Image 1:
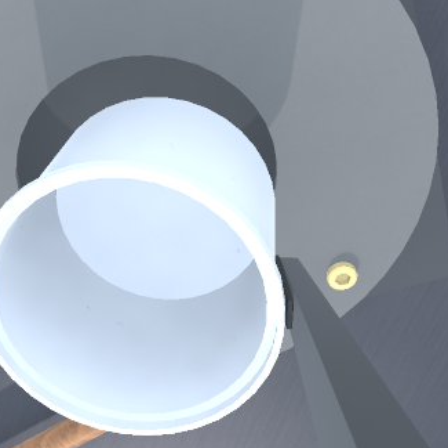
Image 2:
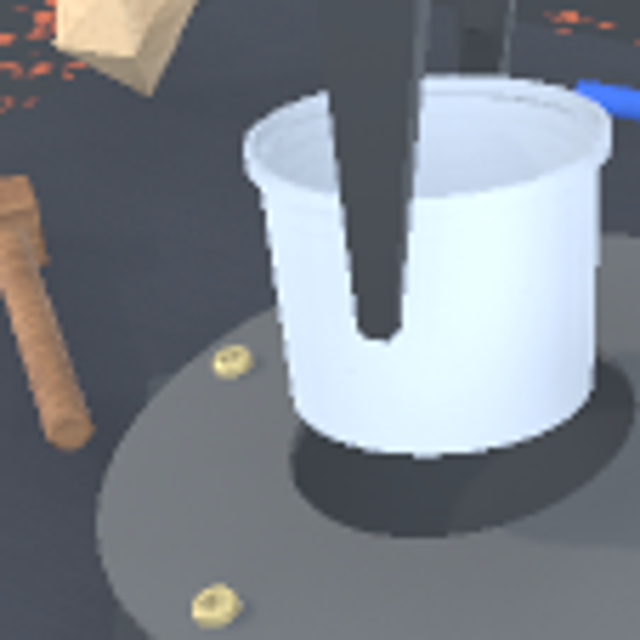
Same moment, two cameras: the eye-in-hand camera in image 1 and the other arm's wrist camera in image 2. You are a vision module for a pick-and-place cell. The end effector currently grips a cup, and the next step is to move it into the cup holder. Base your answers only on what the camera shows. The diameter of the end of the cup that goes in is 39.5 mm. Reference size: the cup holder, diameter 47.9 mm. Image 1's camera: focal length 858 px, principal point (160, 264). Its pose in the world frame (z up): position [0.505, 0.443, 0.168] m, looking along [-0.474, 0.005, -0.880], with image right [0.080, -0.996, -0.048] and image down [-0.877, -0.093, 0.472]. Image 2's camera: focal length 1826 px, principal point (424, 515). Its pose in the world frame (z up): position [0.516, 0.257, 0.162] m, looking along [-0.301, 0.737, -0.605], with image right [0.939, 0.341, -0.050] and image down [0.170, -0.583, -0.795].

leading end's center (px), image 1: (161, 205)
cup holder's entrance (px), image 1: (146, 179)
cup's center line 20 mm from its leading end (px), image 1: (141, 263)
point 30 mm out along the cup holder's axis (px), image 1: (144, 278)
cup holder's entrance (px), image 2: (460, 425)
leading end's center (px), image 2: (442, 382)
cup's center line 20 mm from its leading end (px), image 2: (433, 240)
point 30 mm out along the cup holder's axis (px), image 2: (415, 233)
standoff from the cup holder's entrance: 9.1 mm
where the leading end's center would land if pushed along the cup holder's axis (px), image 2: (455, 437)
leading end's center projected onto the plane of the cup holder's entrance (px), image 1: (161, 178)
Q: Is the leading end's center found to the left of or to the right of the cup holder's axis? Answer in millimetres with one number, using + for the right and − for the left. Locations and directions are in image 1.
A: 2.8
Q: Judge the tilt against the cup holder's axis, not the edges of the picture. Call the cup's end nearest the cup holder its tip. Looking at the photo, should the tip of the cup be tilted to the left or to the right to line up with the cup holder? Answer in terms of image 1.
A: To the left.
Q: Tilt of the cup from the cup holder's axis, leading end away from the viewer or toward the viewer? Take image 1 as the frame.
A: away
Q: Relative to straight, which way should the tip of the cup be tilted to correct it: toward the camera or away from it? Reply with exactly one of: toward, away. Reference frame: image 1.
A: toward
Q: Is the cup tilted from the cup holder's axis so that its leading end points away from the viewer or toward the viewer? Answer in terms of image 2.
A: toward
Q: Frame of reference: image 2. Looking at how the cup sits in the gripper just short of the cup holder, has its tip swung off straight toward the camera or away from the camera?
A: Its tip has swung 6° toward the camera.
